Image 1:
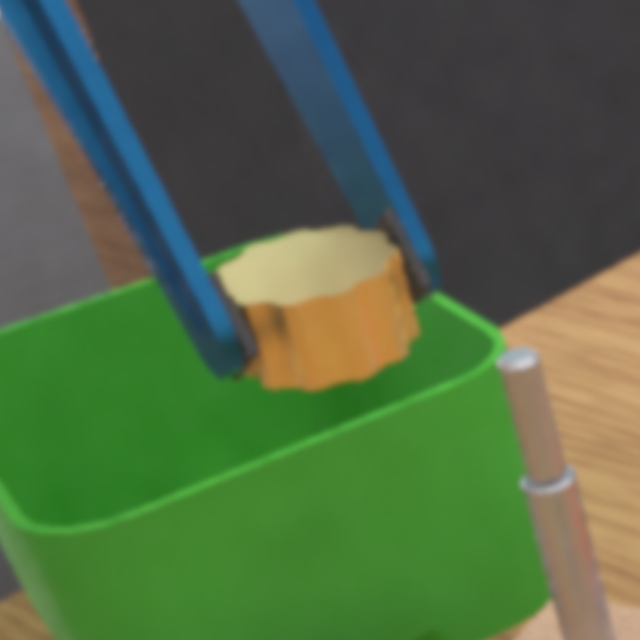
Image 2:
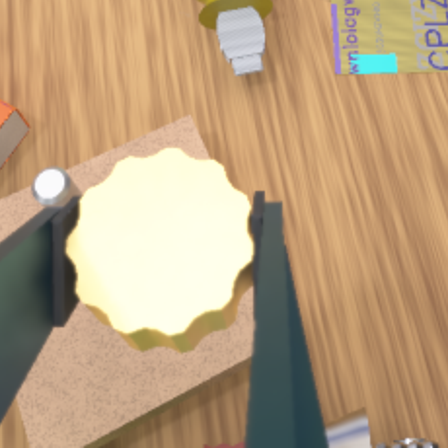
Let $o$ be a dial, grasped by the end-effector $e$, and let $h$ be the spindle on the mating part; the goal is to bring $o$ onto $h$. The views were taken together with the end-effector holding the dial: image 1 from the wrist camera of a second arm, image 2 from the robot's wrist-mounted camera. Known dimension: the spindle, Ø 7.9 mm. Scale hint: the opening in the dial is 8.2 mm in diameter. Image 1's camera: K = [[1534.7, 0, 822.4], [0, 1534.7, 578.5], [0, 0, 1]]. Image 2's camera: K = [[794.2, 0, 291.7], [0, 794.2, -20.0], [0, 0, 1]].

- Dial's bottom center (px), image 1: (331, 346)
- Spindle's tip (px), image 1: (516, 354)
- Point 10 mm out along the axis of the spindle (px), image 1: (504, 304)
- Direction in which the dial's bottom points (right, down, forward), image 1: [0.08, 0.80, 0.59]
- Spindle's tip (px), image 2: (49, 183)
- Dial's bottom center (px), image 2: (172, 262)
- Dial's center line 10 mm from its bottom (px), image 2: (165, 246)
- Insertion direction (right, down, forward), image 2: [-0.01, 0.52, 0.85]
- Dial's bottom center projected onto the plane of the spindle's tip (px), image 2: (177, 271)
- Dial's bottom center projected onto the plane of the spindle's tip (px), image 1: (343, 383)

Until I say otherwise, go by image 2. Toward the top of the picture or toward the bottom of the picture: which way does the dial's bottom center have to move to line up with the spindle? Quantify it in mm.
16.9 mm up

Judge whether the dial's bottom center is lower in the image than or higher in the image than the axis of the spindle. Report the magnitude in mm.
16.9 mm lower

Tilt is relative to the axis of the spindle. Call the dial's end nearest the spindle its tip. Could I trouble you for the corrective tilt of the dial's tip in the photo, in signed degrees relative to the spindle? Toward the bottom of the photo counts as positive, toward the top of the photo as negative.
-3°

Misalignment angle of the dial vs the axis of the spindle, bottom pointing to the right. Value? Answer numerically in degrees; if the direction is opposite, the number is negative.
1

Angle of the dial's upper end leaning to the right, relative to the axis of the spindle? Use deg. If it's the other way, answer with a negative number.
-1
